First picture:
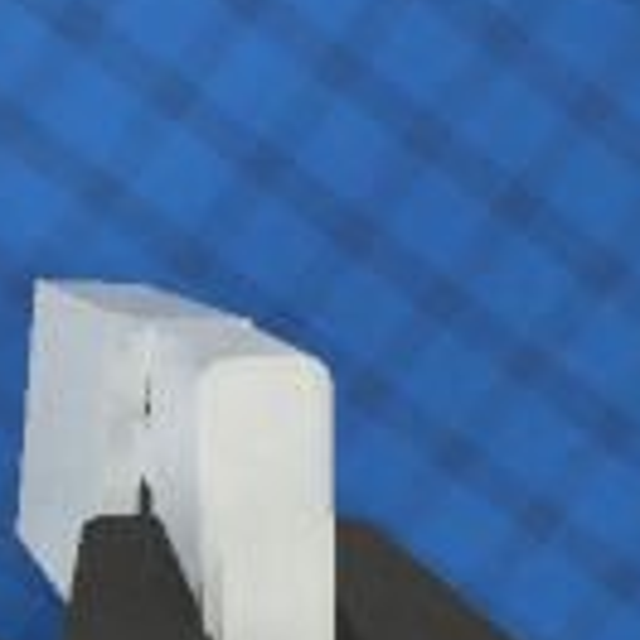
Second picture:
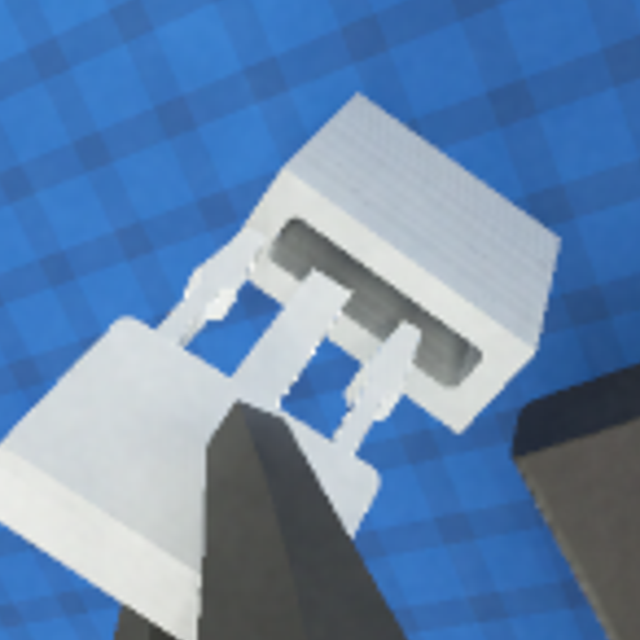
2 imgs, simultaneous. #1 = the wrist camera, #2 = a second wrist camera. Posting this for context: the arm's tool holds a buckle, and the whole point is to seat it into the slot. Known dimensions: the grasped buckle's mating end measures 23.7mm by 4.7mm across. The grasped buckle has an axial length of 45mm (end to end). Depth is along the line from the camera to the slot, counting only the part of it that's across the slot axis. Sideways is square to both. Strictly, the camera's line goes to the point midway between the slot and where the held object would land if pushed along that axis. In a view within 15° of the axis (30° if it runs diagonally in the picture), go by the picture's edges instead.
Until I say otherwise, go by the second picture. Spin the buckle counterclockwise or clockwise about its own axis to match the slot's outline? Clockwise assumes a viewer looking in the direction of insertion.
clockwise
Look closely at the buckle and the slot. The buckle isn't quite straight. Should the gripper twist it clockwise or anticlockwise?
clockwise
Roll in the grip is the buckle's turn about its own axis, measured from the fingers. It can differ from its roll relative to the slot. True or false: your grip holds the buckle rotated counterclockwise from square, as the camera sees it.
True
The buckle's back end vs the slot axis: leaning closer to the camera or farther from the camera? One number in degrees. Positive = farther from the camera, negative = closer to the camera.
9
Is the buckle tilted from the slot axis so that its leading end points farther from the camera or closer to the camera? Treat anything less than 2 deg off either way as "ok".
closer
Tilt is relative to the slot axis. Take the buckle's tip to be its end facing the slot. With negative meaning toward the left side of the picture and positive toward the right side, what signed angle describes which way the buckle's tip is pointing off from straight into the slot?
+2°
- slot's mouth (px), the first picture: [170, 481]
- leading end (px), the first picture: [158, 436]
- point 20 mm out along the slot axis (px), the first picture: [251, 544]
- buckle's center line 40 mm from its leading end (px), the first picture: [252, 559]
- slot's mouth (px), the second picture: [373, 303]
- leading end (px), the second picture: [325, 294]
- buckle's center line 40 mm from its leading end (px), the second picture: [154, 533]
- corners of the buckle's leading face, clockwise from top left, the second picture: [247, 226], [422, 332], [402, 362], [232, 258]
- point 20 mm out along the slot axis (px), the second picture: [327, 387]
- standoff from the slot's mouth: 1 mm
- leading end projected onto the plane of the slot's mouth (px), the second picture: [327, 290]
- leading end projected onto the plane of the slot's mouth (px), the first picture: [155, 434]
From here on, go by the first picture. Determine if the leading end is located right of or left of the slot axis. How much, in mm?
left, 2 mm
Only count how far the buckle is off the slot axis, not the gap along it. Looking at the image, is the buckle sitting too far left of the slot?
Yes
